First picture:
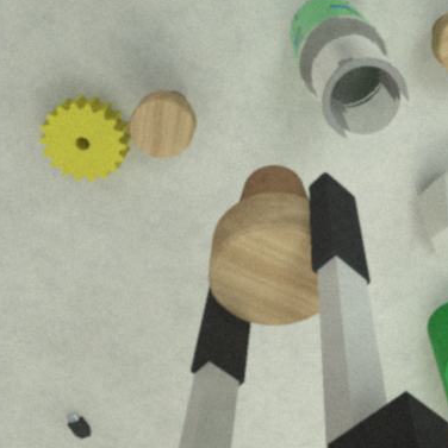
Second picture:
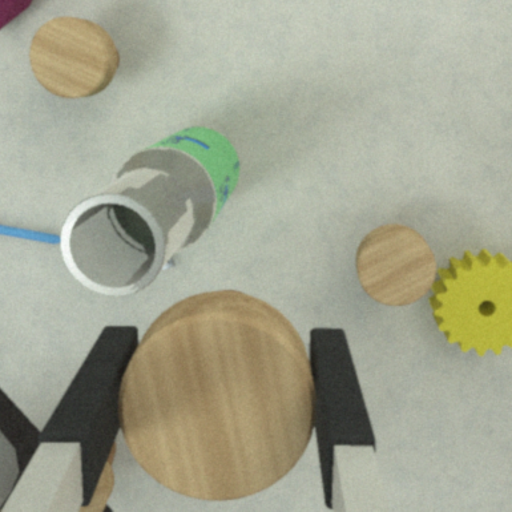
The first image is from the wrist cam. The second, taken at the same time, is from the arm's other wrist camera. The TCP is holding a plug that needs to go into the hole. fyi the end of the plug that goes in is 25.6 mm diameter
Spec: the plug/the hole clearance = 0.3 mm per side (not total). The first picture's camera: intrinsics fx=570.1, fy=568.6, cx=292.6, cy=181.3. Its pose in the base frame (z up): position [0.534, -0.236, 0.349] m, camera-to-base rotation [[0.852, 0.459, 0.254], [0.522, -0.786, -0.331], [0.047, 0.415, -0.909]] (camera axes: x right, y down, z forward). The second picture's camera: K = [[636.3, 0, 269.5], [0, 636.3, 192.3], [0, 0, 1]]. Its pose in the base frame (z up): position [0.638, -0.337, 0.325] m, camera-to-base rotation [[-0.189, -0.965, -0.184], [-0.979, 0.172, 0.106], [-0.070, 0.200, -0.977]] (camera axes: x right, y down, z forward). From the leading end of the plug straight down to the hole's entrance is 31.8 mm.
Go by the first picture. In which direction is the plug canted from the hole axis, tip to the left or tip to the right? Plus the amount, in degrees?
2 degrees right
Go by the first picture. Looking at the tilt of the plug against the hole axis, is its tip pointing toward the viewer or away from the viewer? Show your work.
If it were straight, the plug would be seen about 25° from end-on
It's seen about 32° from end-on
Its back end leans 32 - 25 = 7° away from the viewer, so its tip points toward the viewer
=> Toward
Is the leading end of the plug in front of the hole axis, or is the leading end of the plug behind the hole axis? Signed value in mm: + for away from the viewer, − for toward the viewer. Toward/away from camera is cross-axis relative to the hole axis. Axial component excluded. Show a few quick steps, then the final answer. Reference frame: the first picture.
The first picture: tip at [273, 191], hole at [365, 101]
The second picture: tip at [227, 329], hole at [112, 246]
Let g be the gap along the axis, d the offset away from the first picture's camera, and s the offset to the right in the first picture
s ≈ -38.7 mm
In the first picture it looks 10.6 mm out along the axis: 0.33 g + 0.91 d + 0.26 s = 10.6
In the second picture it looks -6.5 mm out along the axis: 0.41 g - 0.88 d + 0.24 s = -6.5
Solving: g = 31.2 mm, d = 11.4 mm
=> 11.4
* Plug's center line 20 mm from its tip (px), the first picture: [274, 226]
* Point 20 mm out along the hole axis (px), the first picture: [374, 117]
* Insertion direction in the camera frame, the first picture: [-0.05, -0.41, 0.91]
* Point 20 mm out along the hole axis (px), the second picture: [88, 267]
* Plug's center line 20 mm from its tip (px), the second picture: [224, 360]
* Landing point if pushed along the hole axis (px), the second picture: [242, 285]
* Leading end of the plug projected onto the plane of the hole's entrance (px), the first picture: [272, 155]
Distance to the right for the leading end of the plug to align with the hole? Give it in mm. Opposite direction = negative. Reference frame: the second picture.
-38.8
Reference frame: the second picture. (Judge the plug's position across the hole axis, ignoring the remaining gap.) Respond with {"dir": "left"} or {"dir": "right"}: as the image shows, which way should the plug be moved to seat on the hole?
{"dir": "left"}
